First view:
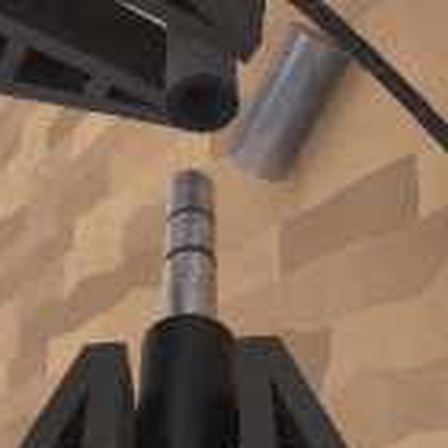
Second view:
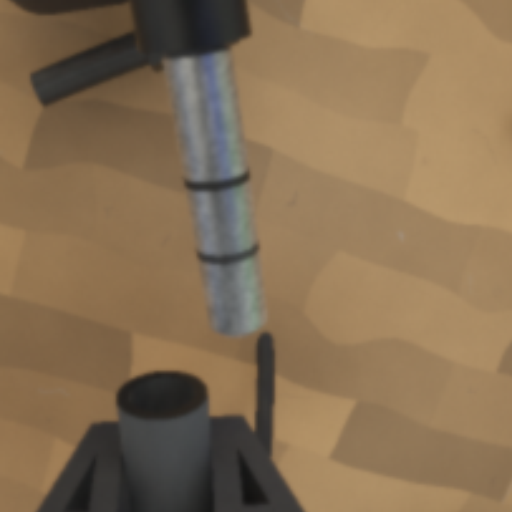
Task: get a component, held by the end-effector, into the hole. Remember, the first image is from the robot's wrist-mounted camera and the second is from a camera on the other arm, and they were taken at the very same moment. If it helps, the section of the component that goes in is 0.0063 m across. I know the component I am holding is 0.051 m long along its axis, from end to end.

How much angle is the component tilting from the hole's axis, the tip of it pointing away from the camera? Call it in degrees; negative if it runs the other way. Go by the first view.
7
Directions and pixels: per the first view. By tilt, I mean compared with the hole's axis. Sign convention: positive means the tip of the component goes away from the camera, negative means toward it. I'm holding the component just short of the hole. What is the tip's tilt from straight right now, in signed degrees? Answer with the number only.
7
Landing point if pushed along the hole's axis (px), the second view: x=240, y=374
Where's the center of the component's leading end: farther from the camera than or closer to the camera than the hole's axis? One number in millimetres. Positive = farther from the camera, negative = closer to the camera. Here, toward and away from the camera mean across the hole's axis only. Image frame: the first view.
9.0
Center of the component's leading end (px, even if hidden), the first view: x=191, y=184
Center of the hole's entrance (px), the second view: x=161, y=394
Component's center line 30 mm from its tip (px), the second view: x=195, y=42
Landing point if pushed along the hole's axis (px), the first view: x=191, y=155
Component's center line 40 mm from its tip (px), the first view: x=188, y=420
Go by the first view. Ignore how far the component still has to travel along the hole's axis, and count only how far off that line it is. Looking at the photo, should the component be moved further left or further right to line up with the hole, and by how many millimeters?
Further right, 1.6 mm
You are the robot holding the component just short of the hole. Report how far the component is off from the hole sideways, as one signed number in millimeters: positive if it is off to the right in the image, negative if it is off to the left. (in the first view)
-1.6 mm
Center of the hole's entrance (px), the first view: x=202, y=104
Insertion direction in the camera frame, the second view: [0.07, 0.89, 0.45]
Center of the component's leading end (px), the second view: x=238, y=326
